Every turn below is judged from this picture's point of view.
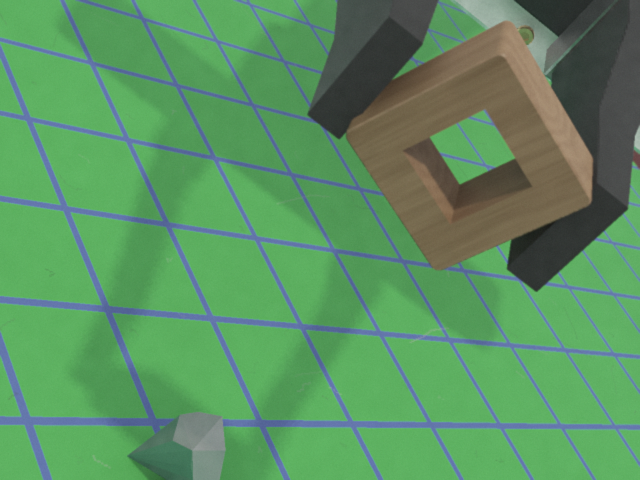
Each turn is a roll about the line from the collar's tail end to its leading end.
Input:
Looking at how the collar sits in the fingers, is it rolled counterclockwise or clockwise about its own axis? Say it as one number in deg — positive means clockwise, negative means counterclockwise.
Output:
20.1

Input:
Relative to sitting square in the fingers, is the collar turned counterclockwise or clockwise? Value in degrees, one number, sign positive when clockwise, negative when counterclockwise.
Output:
20.1
